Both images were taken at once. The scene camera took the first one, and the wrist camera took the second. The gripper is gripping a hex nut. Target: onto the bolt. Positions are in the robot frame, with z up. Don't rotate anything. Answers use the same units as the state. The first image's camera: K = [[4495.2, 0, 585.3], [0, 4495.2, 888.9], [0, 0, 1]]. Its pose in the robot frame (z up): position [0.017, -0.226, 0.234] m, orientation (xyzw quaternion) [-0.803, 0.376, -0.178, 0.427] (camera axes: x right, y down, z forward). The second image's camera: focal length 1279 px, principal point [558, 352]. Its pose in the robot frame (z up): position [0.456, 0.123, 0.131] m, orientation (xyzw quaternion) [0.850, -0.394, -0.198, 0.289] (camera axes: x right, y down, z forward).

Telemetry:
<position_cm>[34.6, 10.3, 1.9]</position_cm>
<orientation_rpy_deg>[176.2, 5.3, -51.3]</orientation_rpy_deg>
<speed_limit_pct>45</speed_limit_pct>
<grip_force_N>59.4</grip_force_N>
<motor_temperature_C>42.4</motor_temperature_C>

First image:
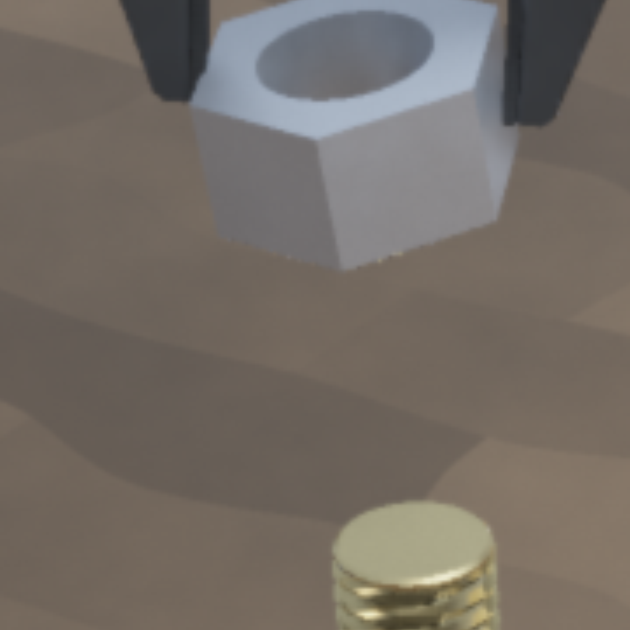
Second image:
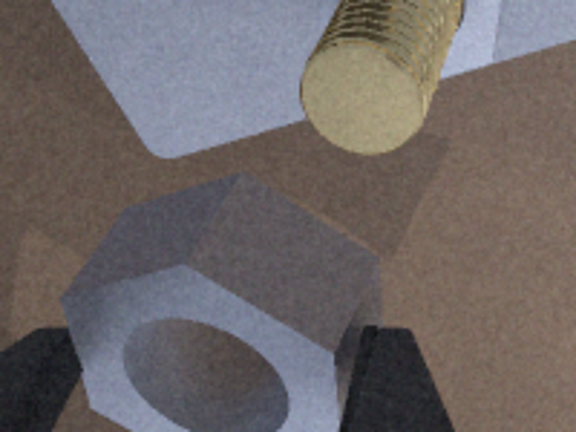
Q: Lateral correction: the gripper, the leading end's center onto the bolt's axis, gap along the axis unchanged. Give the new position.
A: [34.7, 10.1, 1.9]
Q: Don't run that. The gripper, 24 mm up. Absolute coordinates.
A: [34.6, 10.3, 4.3]
